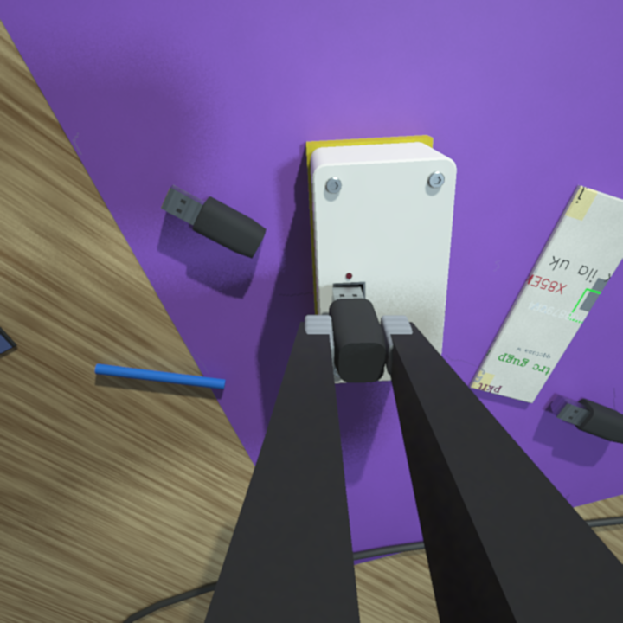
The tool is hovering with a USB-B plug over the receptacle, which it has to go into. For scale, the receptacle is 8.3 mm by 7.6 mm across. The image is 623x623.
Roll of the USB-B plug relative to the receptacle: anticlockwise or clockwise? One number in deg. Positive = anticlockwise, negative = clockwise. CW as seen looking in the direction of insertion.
-3
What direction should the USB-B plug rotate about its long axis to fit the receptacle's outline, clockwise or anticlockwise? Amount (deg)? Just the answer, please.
Anticlockwise, 3°
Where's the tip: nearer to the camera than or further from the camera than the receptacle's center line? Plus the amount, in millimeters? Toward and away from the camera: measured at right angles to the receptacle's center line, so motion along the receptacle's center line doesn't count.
Nearer, 1.5 mm
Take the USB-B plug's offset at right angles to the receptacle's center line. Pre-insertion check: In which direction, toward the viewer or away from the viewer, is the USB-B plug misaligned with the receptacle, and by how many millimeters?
Toward the viewer, 1.5 mm
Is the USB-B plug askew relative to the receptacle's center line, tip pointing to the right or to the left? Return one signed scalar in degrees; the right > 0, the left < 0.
-1
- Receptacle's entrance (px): (349,296)
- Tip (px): (345,299)
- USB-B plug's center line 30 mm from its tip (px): (359,352)
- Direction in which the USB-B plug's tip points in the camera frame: [-0.04, -0.44, 0.90]
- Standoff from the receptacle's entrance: 4.6 mm
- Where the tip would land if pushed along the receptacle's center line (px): (344,292)
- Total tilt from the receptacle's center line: 1°
